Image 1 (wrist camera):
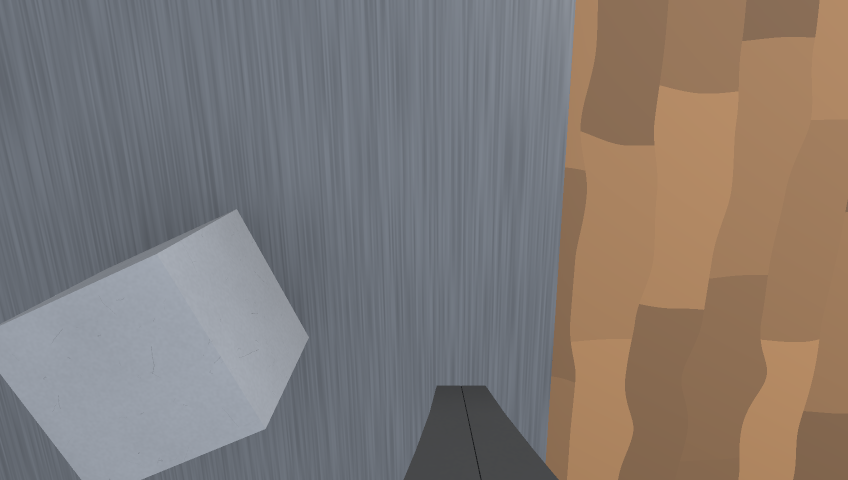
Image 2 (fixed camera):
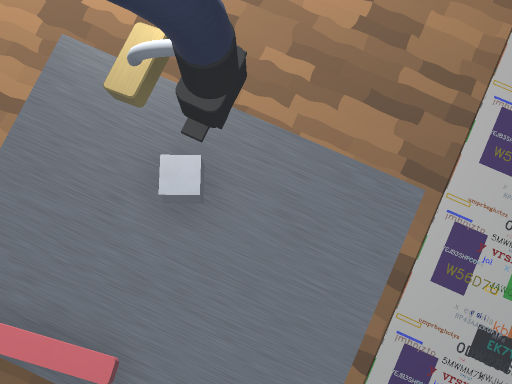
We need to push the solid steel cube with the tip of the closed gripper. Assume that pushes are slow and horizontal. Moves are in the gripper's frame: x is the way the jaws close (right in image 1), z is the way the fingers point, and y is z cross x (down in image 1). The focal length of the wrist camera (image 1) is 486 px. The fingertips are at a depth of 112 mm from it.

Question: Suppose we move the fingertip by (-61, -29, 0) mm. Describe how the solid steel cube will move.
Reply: It slides, and turns counterclockwise by about 30° (seen from above).

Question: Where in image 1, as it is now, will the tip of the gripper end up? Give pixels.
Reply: (176, 276)

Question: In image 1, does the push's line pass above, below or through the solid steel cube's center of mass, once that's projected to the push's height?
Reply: Above it
